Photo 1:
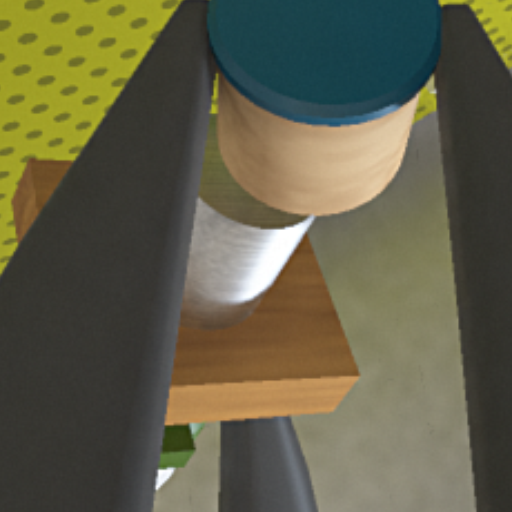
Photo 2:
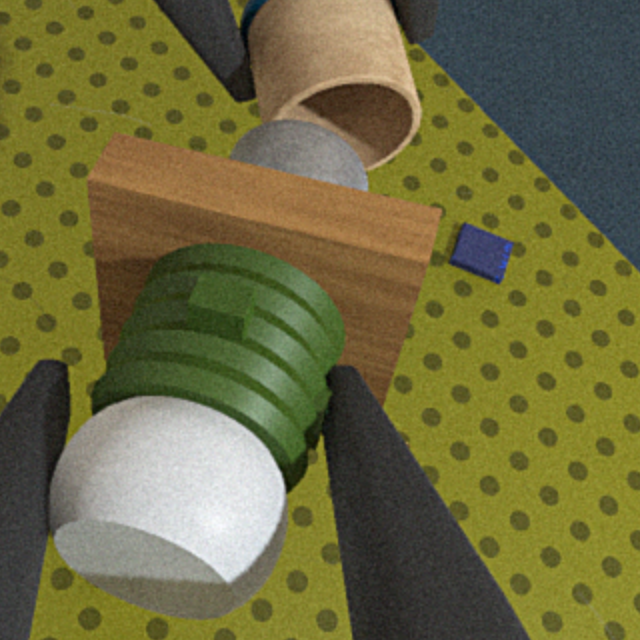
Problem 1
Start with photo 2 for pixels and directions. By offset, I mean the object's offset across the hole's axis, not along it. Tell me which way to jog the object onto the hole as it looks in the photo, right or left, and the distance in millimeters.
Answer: Right, 10.8 millimeters
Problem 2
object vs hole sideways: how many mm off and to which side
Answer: 10.8 mm, left
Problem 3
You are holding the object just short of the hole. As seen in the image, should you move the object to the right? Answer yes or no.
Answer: Yes
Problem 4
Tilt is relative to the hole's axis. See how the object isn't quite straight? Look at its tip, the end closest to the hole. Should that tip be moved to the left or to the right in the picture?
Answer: Left
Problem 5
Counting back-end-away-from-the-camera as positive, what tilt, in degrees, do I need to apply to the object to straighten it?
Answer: 16.0 degrees
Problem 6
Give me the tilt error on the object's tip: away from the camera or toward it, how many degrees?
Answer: Away from the camera, 16.0°
